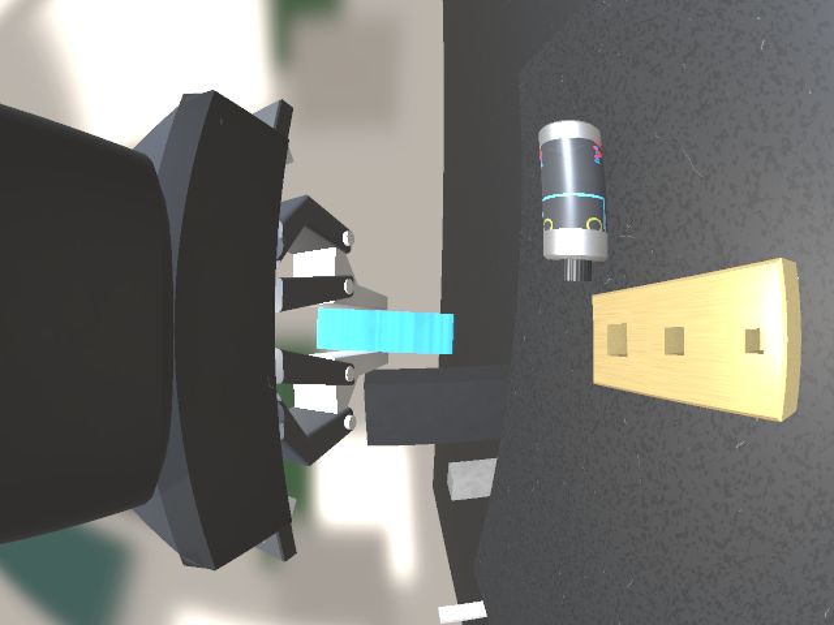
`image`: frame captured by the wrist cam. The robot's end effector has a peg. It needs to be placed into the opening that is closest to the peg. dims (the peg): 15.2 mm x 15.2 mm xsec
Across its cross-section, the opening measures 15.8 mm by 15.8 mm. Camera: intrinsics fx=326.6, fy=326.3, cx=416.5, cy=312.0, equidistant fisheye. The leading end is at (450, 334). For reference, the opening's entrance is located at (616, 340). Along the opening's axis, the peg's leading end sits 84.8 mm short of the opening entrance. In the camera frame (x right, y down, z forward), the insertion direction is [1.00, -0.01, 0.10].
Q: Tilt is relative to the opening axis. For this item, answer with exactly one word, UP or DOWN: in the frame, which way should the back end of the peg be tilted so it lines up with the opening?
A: DOWN
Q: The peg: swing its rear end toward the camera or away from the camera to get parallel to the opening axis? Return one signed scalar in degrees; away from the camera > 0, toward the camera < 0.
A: +1
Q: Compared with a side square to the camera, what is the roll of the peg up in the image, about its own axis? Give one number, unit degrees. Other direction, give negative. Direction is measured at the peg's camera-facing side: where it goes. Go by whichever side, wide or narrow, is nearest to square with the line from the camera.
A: 0
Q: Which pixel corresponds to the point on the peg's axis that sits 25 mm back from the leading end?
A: (387, 331)
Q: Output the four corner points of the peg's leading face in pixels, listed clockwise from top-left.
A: (447, 317), (454, 316), (453, 352), (446, 350)
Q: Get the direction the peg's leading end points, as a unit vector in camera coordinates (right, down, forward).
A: [0.99, 0.05, 0.11]
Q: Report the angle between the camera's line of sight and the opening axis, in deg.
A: 49
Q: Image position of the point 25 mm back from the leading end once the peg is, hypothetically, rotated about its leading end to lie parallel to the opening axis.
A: (387, 335)
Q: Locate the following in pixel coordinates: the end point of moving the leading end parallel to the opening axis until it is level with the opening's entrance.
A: (616, 328)
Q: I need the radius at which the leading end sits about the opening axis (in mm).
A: 5.7
